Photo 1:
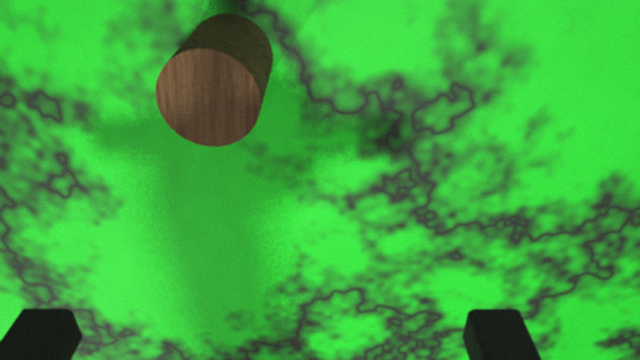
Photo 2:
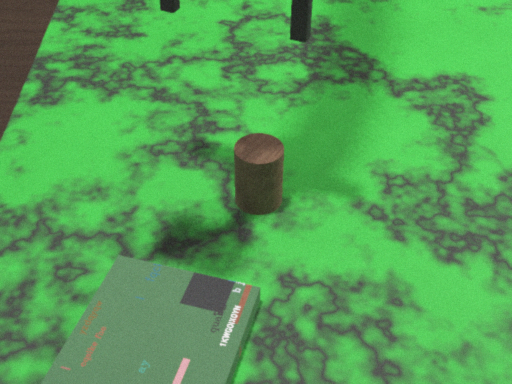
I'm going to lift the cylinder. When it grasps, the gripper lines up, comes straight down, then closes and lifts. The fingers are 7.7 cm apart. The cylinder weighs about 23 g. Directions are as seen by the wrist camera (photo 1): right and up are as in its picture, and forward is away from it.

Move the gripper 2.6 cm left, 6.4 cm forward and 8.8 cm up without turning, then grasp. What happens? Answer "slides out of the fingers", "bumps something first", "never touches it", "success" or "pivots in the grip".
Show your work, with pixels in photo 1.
Open fingertips: (97, 1) and (329, 1)
Their height above the table: 1.9 cm
Way in: clear.
Between the pads: nothing. They close 0.4 cm to the side of it.
Answer: never touches it
